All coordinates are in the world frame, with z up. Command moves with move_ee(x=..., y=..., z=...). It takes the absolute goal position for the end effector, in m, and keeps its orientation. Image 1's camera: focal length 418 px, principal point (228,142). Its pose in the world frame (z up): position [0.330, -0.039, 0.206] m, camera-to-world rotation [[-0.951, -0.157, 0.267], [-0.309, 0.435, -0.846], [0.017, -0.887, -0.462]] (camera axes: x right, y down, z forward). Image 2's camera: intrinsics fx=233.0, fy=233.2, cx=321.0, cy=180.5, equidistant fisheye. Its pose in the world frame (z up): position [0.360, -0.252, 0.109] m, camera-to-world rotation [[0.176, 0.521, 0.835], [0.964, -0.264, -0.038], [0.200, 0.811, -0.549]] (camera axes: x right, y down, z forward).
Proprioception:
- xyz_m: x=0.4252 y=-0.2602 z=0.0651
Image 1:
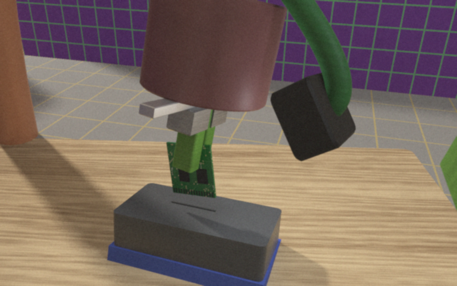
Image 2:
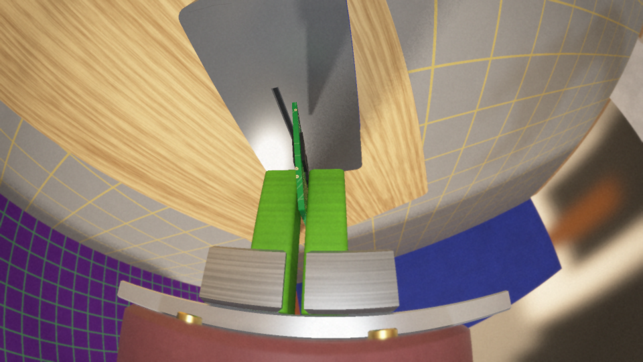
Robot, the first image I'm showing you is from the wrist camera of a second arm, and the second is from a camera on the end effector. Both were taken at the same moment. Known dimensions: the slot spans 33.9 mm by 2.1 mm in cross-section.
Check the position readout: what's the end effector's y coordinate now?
-0.2602 m

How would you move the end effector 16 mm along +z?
move_ee(x=0.4252, y=-0.2602, z=0.0811)
